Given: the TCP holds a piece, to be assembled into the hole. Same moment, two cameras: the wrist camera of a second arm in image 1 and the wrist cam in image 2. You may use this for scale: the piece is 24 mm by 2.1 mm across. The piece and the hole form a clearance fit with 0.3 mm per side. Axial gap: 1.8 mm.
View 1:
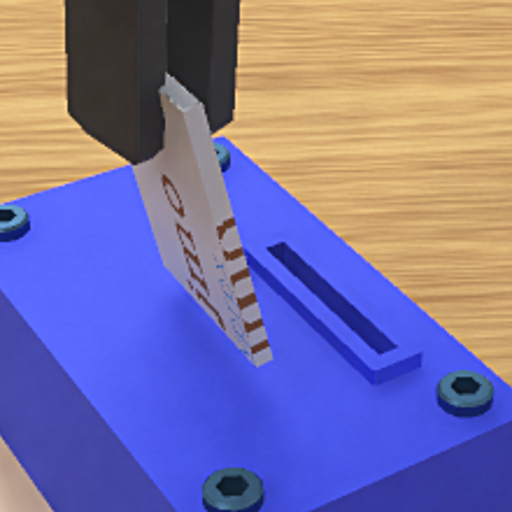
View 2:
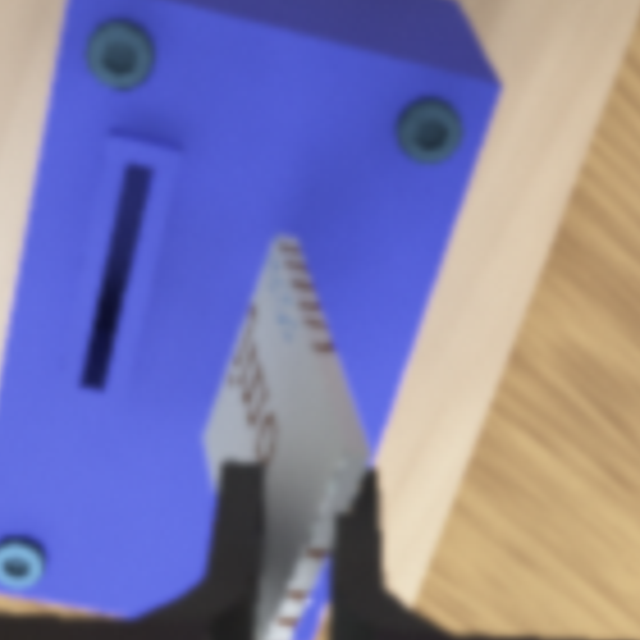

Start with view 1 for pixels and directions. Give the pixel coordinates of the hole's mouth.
[329, 295]
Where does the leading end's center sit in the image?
[216, 310]
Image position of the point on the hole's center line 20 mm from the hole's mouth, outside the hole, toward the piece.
[328, 144]
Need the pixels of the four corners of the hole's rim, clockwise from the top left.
[265, 248], [283, 241], [398, 347], [378, 355]
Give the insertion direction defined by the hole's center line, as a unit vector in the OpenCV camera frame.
[-0.01, 0.78, 0.62]
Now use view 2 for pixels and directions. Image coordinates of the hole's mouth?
[114, 282]
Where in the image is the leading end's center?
[247, 341]
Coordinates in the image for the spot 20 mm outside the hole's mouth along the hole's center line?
[94, 388]
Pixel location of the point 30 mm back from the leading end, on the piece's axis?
[304, 554]
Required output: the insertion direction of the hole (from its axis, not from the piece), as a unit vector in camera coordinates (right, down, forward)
[-0.05, -0.49, 0.87]
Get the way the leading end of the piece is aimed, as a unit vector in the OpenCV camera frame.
[-0.19, -0.58, 0.79]
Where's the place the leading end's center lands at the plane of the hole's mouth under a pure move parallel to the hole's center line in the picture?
[247, 332]
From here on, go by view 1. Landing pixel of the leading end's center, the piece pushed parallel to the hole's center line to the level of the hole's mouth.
[216, 323]
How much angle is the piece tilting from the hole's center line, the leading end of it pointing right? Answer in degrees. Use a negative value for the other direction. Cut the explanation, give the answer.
+11
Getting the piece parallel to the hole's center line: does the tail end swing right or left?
right
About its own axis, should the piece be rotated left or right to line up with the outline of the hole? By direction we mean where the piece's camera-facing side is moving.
right
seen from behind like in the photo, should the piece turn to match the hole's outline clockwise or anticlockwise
anticlockwise
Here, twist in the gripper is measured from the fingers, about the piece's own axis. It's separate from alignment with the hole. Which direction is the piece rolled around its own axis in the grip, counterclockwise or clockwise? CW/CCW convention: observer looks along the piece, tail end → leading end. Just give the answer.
clockwise
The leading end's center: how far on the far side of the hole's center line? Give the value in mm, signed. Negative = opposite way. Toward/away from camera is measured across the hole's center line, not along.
-4.8
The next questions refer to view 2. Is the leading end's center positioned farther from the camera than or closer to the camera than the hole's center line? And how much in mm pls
farther, 4.0 mm
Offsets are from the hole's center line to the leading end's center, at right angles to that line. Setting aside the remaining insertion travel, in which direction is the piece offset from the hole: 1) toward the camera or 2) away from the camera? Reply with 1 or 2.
2
